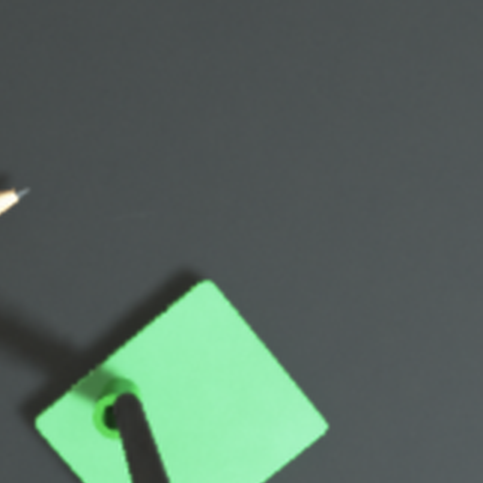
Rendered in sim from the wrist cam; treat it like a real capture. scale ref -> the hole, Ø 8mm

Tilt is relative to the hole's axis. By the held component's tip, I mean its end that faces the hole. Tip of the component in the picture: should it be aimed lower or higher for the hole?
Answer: lower
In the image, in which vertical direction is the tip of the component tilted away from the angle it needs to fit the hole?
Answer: Up
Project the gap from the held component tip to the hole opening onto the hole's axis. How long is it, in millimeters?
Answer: Hard to tell when looking along the axis: about 15 to 41 mm. A look from the side would help.
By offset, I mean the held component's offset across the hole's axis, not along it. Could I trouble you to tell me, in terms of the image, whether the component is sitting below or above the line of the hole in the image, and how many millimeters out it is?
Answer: Above, 8 mm
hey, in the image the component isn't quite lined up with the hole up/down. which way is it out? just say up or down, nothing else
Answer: up
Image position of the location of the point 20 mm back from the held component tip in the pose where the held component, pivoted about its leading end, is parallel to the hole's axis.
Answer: (123, 424)
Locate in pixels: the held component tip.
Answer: (127, 406)
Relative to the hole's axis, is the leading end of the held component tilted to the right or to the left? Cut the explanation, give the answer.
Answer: Left
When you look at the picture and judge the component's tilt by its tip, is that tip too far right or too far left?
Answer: The tip is too far left.
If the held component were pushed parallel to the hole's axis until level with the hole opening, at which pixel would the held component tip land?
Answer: (131, 389)
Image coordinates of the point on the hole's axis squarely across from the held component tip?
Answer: (110, 437)
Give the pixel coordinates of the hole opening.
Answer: (115, 417)
